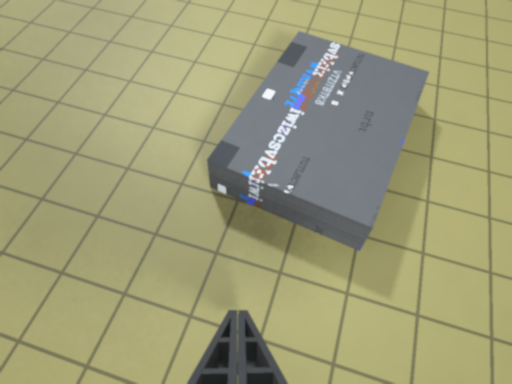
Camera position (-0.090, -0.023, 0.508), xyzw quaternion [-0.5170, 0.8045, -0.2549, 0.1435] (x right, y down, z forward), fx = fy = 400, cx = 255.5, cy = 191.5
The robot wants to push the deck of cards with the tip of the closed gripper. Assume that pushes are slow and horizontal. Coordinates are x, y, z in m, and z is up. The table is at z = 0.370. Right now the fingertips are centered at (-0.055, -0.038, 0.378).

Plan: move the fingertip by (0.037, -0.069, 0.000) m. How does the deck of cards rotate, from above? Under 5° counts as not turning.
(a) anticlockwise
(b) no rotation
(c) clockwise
a

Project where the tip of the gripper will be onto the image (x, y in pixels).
(354, 168)

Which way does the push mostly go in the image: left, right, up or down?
up
